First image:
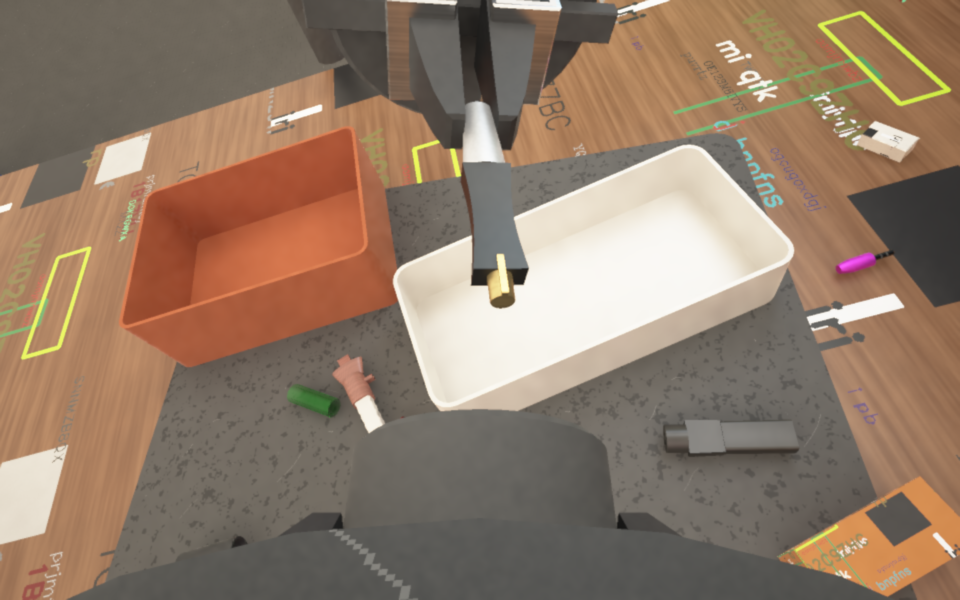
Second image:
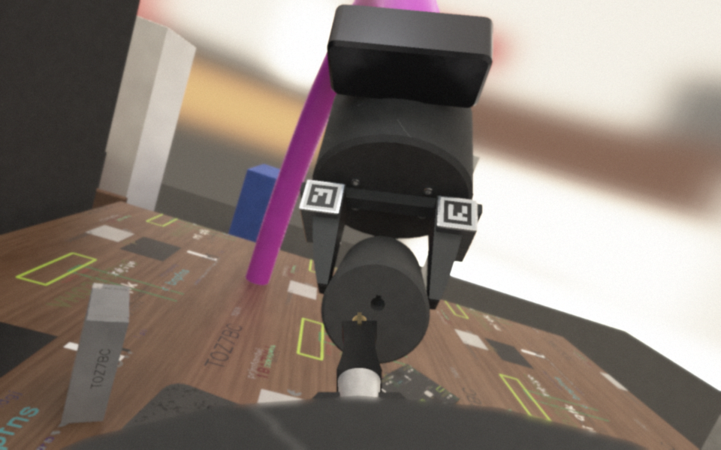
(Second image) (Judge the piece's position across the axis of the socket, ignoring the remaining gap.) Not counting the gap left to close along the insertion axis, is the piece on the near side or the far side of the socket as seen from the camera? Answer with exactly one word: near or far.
near
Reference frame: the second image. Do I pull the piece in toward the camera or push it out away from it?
Push it out away from the camera, 2 mm.
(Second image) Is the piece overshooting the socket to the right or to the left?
left
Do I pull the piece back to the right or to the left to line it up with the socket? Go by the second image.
right
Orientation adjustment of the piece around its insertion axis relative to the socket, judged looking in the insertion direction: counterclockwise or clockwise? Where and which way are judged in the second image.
clockwise
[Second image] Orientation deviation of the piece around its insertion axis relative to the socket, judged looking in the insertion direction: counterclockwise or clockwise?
counterclockwise
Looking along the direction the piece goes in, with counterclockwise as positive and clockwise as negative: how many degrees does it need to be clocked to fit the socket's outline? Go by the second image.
-6°
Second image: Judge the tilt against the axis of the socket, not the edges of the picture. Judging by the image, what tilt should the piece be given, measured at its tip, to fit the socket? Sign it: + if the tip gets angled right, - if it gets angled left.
5°
